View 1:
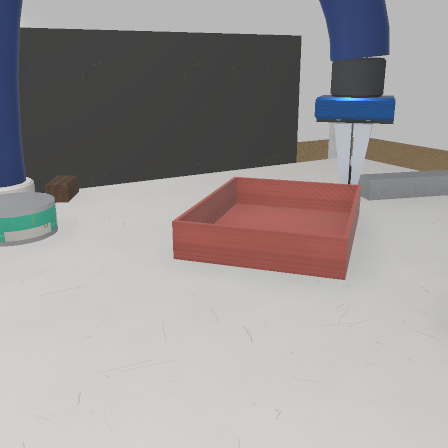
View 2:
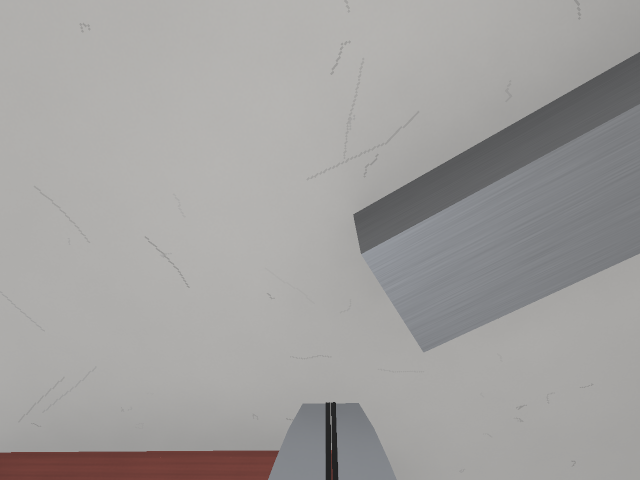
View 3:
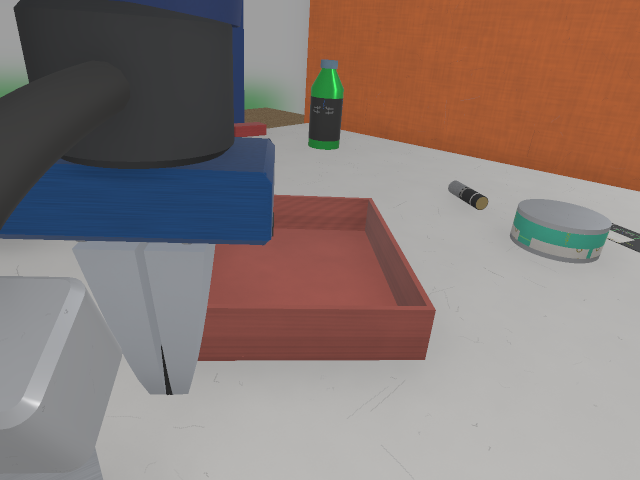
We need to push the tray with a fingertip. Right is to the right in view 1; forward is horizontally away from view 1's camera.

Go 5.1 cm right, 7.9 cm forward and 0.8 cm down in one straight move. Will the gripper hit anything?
Yes
